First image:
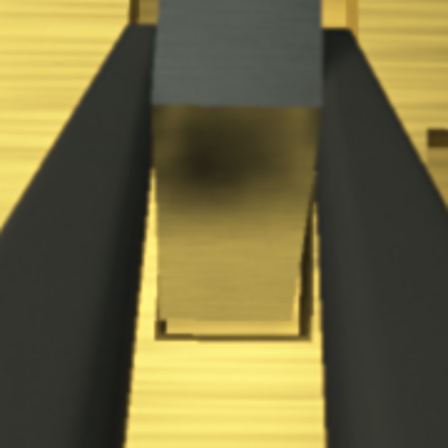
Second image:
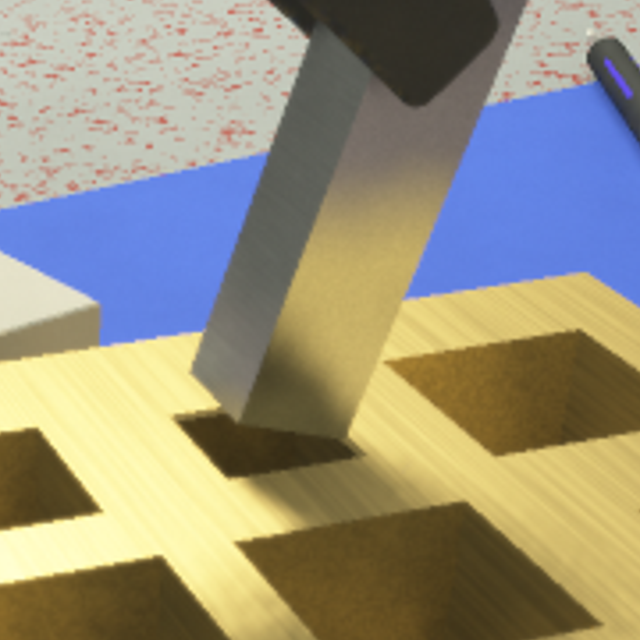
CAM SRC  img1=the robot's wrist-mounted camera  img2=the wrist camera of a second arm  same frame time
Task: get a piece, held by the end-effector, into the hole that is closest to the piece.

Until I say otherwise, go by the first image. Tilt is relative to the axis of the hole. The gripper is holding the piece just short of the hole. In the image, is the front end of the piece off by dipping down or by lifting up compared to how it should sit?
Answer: down
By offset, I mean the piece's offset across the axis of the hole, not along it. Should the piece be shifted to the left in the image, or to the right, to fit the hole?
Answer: It should be shifted to the right.
